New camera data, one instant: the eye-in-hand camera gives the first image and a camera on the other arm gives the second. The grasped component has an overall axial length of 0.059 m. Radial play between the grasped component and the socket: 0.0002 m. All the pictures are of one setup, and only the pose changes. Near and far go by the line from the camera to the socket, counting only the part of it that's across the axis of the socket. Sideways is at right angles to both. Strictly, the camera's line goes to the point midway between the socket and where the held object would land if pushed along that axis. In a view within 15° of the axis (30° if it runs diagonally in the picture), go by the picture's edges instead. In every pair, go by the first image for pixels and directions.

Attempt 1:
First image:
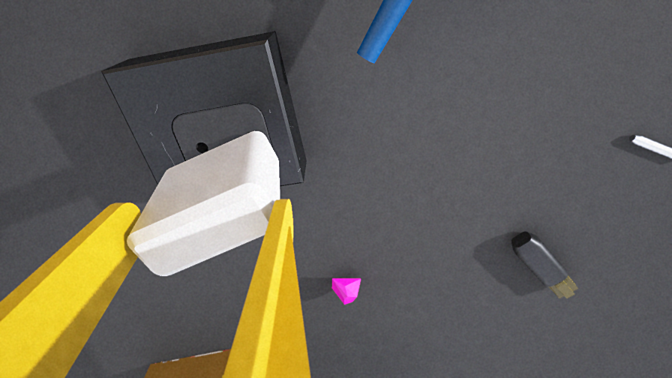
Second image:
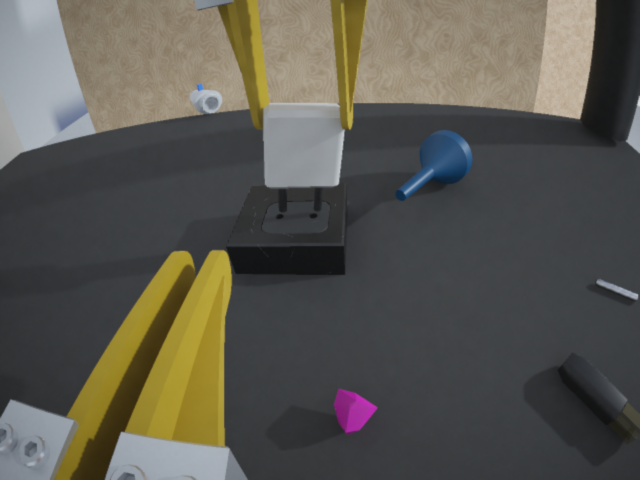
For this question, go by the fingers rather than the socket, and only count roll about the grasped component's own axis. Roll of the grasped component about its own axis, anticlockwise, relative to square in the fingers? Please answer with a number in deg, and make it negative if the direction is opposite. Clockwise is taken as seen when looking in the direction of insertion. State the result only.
21
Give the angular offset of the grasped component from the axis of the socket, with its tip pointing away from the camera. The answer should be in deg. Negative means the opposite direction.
6
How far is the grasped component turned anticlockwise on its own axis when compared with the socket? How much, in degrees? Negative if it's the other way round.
12

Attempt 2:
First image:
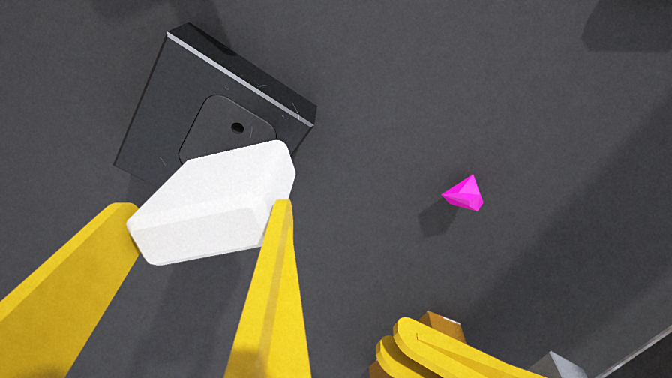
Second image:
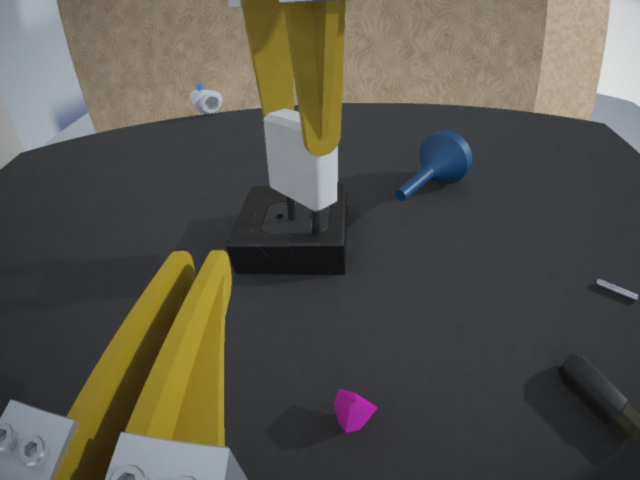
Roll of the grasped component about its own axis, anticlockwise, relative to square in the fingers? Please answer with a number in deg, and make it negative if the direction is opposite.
13
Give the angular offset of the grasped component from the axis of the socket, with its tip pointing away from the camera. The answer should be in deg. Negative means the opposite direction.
4
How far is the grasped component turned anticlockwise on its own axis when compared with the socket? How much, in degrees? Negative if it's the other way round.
-41

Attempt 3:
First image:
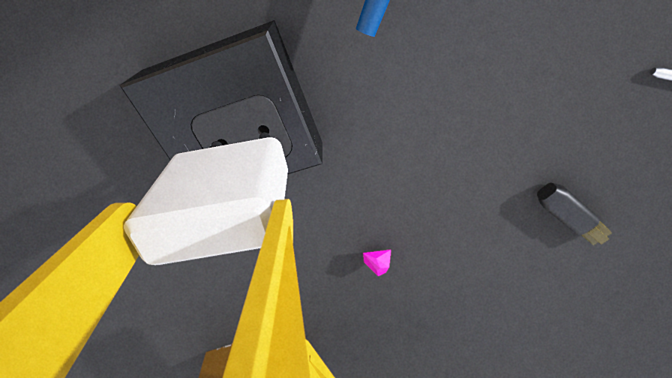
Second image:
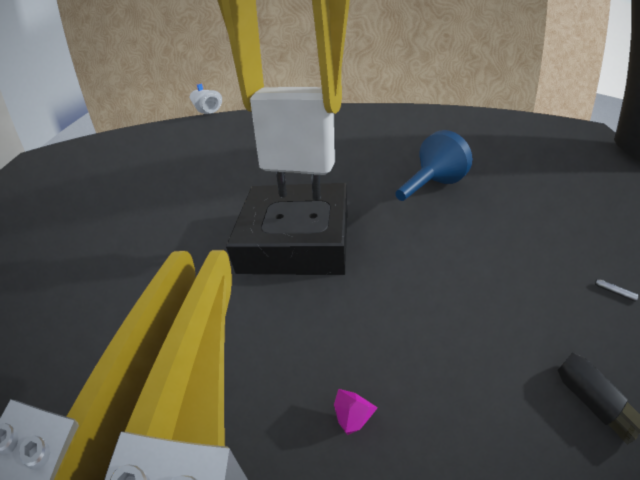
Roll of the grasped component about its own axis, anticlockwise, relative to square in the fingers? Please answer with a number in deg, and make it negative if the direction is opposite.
8
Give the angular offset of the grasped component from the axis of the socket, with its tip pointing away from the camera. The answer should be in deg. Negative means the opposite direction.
3
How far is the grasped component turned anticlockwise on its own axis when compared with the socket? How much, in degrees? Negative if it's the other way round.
-9

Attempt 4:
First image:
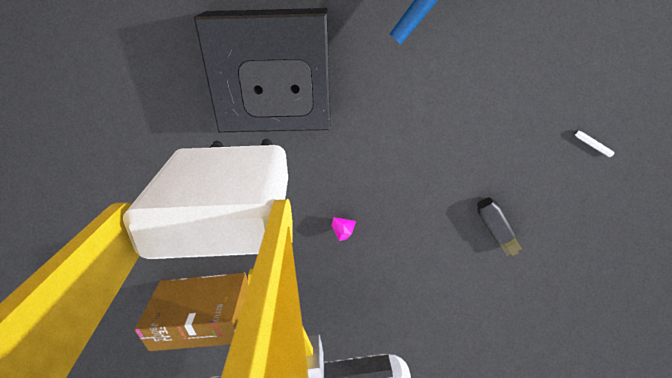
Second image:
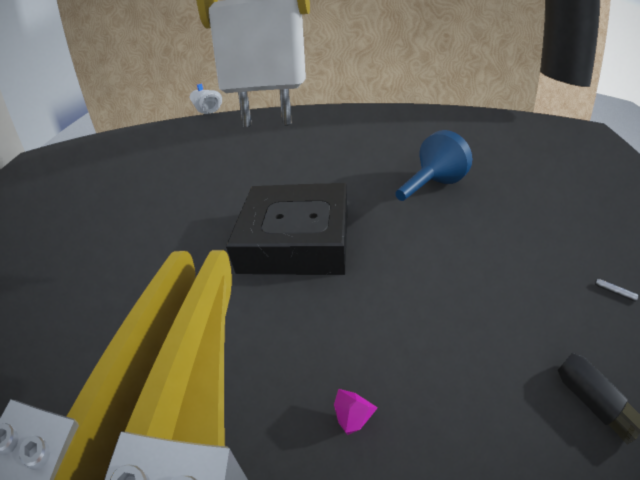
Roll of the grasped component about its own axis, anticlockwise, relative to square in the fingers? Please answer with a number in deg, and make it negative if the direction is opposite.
0
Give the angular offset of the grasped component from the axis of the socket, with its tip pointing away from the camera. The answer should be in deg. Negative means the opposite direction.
4
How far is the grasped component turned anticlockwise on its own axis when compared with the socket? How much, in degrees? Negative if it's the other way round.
0
